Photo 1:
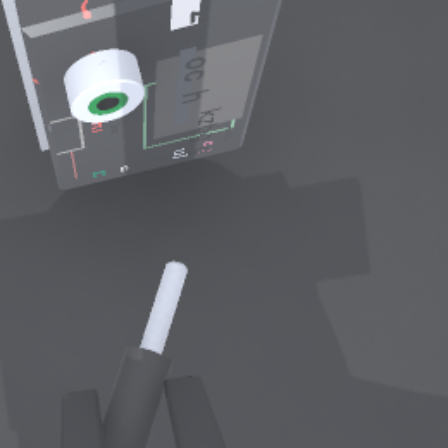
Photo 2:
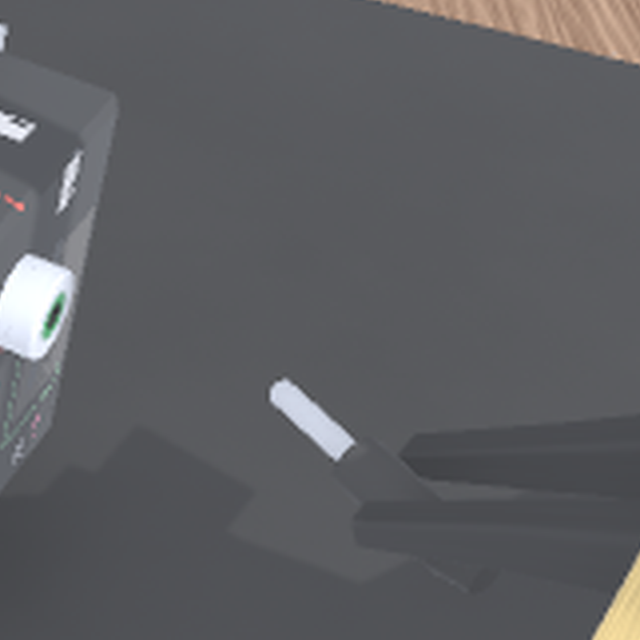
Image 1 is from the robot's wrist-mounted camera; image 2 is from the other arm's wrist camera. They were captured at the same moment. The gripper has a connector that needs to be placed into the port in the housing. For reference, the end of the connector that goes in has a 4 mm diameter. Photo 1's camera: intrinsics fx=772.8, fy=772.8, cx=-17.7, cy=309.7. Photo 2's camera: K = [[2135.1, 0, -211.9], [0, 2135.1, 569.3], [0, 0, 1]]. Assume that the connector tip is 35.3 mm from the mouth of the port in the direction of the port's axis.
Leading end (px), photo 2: (277,388)
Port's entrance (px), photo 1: (108,103)
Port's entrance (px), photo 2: (53,316)
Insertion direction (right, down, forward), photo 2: [-0.86, -0.40, 0.31]
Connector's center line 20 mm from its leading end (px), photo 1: (146,365)
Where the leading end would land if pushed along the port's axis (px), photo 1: (135,99)
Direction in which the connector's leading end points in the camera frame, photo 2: [-0.51, -0.64, 0.58]
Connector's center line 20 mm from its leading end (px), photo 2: (364,468)
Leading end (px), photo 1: (177,264)
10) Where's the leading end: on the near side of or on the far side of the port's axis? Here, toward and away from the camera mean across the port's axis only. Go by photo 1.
Far side
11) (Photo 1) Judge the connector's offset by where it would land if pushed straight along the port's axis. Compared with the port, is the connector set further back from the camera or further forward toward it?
Further back
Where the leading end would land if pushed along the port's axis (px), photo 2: (67,304)
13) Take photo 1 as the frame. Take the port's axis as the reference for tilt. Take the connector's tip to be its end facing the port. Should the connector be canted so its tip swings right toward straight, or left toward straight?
Left
